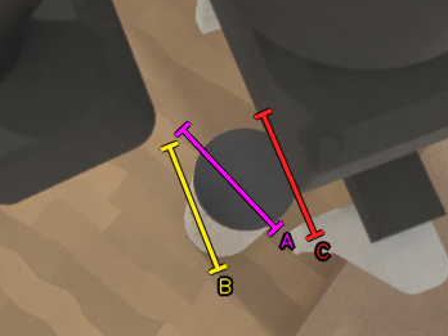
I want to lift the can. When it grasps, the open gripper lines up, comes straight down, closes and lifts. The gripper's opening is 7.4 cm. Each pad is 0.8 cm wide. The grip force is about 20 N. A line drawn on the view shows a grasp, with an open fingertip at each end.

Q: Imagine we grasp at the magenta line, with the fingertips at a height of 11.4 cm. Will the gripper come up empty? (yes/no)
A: no
